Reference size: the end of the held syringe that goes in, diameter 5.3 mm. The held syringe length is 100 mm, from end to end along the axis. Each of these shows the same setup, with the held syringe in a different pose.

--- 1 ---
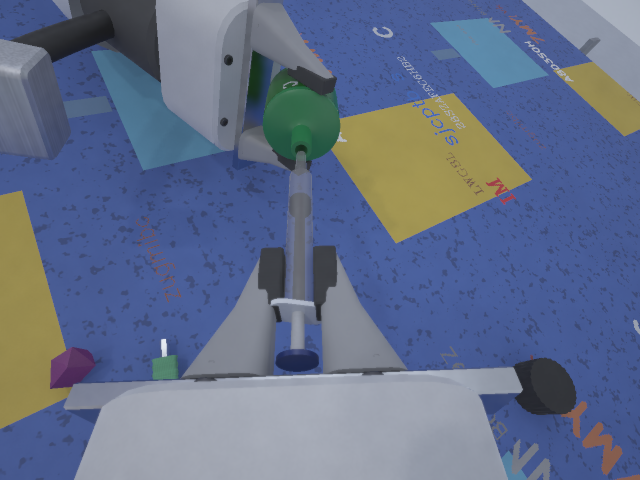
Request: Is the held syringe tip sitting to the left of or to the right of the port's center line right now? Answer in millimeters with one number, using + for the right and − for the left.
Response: 0.0
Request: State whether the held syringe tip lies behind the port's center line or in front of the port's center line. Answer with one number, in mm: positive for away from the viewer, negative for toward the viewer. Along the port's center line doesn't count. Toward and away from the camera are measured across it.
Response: 0.0

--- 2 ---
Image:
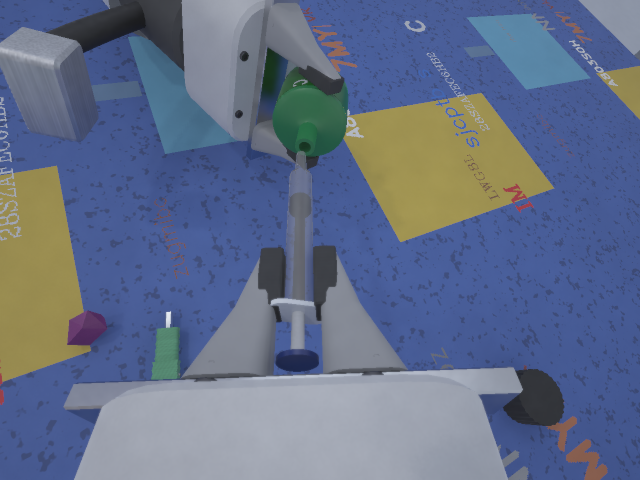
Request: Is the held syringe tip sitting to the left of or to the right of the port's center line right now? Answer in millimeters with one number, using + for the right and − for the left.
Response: -1.0
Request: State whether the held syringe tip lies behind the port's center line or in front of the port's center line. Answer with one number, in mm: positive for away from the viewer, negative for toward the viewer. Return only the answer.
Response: -3.5

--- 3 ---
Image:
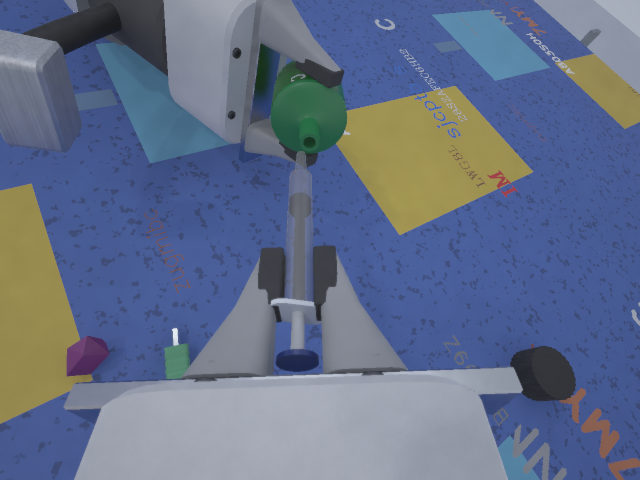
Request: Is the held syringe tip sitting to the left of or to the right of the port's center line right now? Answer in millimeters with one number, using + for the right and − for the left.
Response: -4.0
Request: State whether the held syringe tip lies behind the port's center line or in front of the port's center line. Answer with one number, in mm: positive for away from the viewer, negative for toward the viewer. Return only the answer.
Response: 1.0
